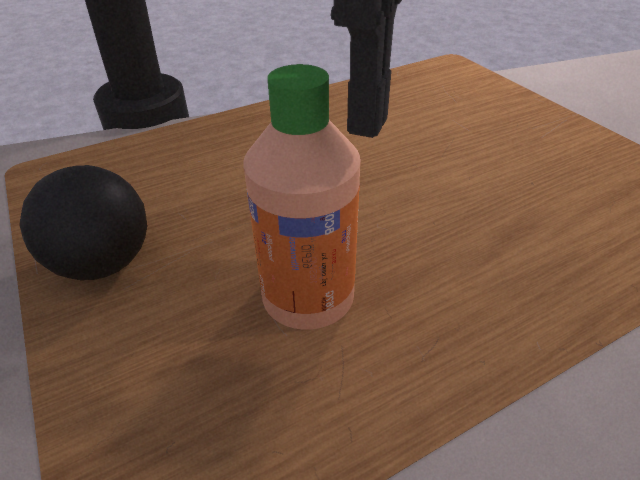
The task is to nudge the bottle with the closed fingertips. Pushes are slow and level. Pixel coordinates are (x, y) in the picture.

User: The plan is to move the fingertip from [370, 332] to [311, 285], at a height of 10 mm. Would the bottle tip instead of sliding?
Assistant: No
